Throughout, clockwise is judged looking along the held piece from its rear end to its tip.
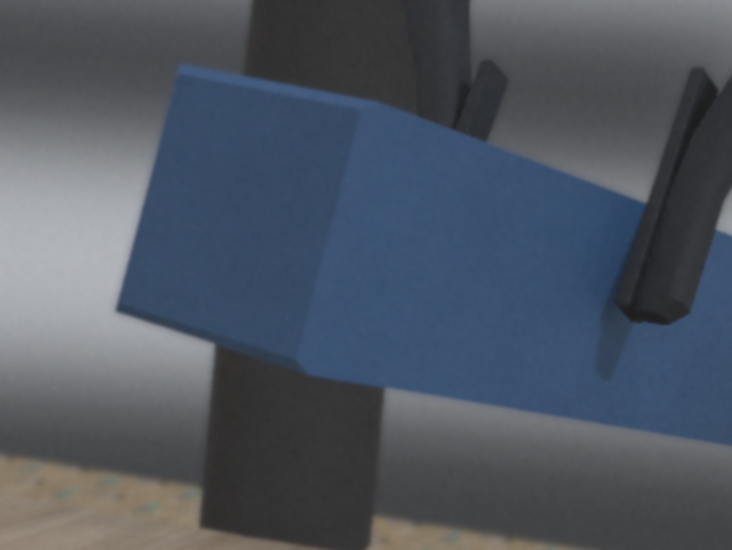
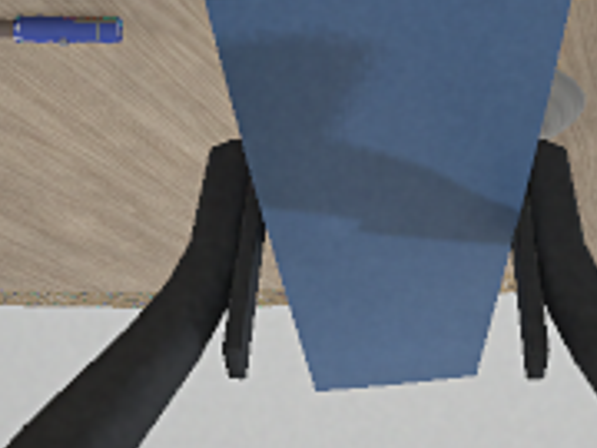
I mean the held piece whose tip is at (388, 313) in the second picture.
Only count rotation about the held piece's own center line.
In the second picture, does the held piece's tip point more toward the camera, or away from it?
Away

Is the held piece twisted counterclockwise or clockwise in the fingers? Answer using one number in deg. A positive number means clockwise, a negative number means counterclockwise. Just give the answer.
-6
